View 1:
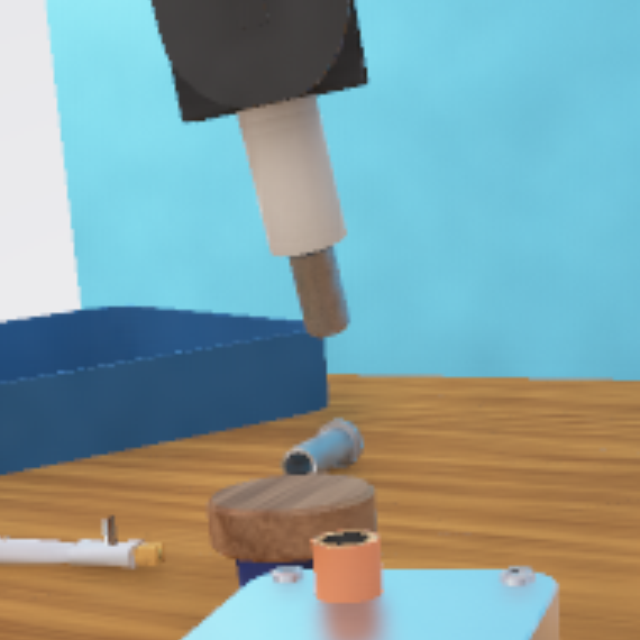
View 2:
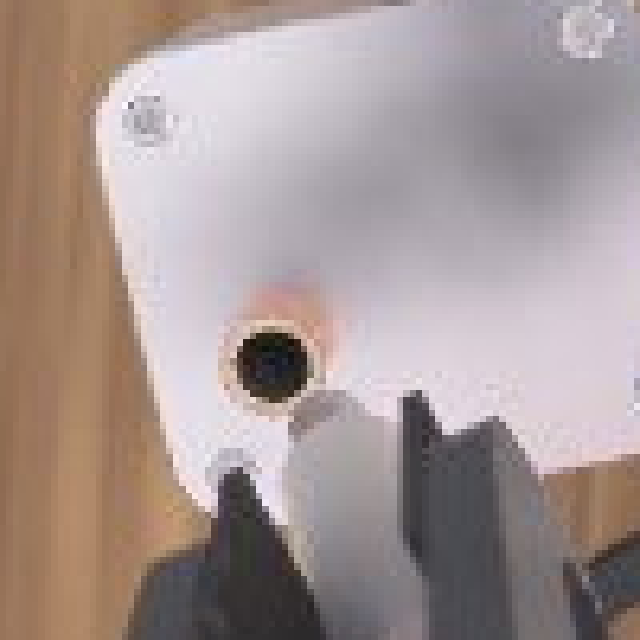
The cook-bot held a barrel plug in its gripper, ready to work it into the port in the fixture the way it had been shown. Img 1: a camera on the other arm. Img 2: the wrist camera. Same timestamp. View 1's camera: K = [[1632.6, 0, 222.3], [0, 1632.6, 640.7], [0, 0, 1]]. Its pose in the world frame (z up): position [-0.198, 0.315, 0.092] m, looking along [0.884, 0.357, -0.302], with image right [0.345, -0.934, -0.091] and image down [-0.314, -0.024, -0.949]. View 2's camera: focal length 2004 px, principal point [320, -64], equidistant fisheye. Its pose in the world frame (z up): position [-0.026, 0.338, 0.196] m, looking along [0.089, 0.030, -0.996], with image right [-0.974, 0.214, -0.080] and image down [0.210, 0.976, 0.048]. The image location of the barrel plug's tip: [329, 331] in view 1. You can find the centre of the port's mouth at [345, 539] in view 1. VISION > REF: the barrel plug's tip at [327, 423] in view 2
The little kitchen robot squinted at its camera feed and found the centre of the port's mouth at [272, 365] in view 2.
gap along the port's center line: 27.7 mm
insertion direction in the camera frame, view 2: [0.08, -0.05, 1.00]
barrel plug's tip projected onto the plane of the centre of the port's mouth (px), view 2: [354, 324]
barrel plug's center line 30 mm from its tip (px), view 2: [409, 610]
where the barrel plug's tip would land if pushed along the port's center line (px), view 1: [345, 553]
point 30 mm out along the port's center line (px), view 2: [226, 481]
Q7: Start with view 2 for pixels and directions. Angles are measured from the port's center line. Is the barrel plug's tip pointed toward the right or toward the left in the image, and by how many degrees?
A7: Toward the left, 13°
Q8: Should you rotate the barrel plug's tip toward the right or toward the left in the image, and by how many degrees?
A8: Toward the right, 13°
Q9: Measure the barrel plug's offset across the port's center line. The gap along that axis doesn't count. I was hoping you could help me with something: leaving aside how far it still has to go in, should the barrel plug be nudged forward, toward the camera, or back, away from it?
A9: back
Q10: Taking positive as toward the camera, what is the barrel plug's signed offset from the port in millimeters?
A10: +5.4 mm
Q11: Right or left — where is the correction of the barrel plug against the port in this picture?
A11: Left
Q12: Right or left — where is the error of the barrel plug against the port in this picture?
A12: Right
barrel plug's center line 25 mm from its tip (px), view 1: [280, 123]
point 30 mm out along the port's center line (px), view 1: [329, 305]
